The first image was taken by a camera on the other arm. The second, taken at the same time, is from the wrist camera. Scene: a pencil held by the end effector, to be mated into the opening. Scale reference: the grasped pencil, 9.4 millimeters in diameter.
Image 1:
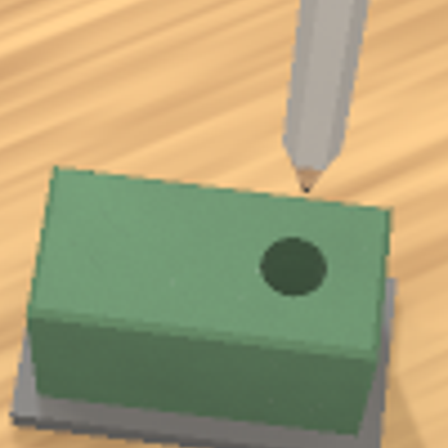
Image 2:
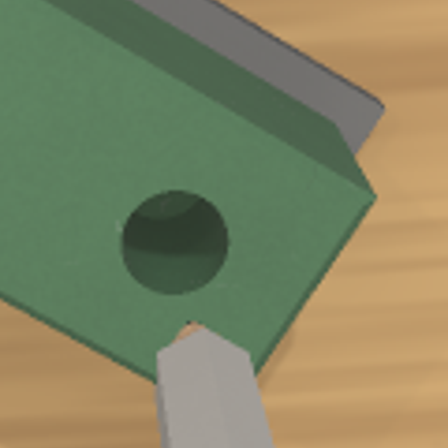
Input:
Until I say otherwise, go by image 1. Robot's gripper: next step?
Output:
It's lined up and straight, so slide it straight in.
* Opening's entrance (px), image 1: (293, 267)
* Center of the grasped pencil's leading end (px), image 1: (305, 191)
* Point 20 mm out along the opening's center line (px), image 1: (302, 208)
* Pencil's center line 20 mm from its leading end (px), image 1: (316, 121)
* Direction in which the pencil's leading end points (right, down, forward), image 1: [-0.04, 0.36, 0.93]
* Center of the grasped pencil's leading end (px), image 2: (191, 325)
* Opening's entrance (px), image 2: (174, 243)
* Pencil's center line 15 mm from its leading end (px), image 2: (203, 384)
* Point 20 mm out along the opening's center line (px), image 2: (187, 306)
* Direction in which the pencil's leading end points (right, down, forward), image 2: [0.01, -0.45, 0.89]
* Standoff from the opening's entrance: 25.4 mm
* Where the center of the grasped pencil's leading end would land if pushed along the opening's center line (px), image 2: (175, 243)
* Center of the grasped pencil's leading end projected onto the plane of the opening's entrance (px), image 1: (293, 266)
